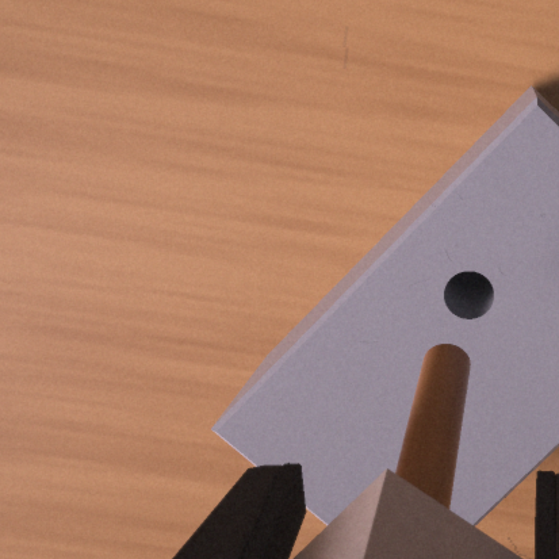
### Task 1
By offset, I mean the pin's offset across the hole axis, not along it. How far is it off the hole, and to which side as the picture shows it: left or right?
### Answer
1 mm to the left

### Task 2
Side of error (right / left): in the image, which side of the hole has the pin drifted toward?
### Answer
Left

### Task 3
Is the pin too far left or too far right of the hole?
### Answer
left

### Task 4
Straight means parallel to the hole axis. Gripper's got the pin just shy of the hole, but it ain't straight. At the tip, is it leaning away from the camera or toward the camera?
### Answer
Toward

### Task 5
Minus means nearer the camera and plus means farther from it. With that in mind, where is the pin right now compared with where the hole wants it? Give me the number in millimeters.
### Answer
+3 mm
